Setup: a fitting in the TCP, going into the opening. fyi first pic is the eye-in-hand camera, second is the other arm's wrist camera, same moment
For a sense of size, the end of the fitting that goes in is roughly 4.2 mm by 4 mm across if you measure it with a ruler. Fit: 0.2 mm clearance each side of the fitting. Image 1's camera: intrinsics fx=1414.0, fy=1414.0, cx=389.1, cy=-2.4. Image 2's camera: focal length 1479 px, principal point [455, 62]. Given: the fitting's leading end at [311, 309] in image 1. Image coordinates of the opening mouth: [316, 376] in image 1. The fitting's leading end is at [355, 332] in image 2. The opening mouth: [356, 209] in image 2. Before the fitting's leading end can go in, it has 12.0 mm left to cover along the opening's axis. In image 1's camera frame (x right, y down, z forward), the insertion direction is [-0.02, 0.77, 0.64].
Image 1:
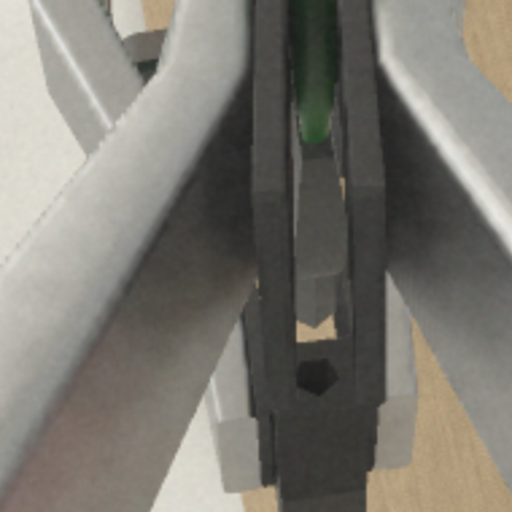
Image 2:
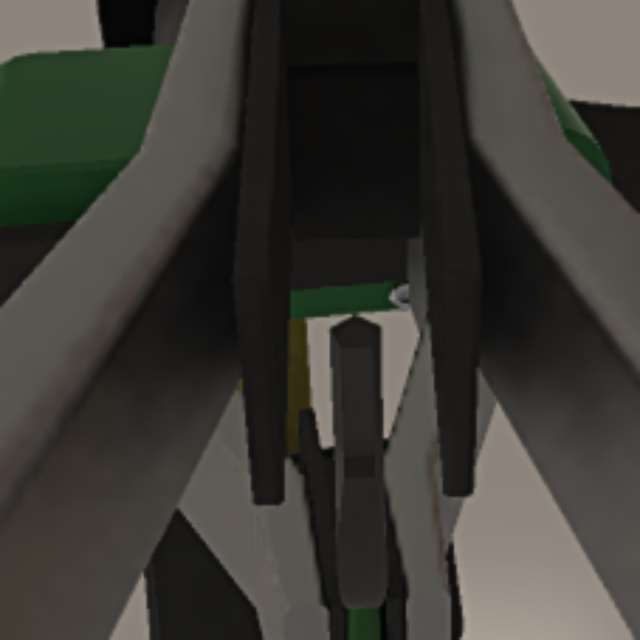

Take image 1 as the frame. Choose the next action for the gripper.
Tilt the fitting's back end 7.8 degrees farther from the camera, pivoting on its tip. Move the fitting 1.0 mm farther from the camera. Then guide it straight in.
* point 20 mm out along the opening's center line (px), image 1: [312, 244]
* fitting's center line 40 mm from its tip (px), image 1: [311, 29]
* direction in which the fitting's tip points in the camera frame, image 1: [-0.04, 0.68, 0.74]
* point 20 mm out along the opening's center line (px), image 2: [362, 421]
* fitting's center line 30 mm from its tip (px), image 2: [362, 574]
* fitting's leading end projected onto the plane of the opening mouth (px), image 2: [351, 202]
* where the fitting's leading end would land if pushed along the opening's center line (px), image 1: [314, 385]
